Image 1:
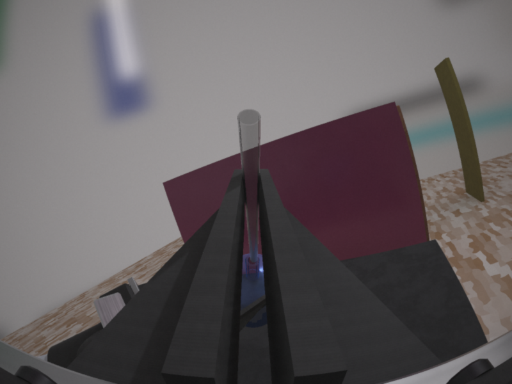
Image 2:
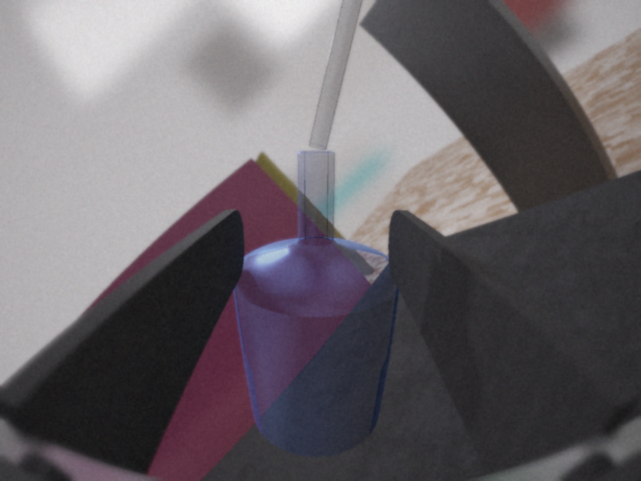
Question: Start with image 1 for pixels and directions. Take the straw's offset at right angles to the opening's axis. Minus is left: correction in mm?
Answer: -1.4 mm
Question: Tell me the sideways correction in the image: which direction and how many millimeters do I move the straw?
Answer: Left, 1.4 mm
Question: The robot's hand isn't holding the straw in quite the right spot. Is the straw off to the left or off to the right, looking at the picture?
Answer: It's off to the right.
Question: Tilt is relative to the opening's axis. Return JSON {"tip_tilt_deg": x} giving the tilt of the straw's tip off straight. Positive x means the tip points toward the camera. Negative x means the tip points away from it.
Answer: {"tip_tilt_deg": -15.7}
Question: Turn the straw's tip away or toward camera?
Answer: toward
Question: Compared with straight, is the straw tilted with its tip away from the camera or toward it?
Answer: It's tilted with its tip away from the camera.
